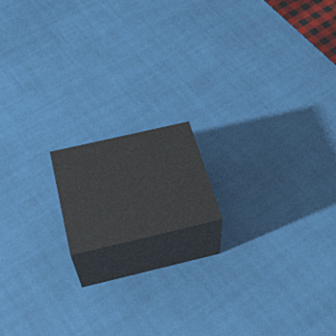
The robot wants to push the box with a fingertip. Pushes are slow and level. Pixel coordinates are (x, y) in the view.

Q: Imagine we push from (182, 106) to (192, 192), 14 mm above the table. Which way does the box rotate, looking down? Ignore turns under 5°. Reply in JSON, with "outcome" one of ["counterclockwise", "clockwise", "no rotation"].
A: {"outcome": "clockwise"}
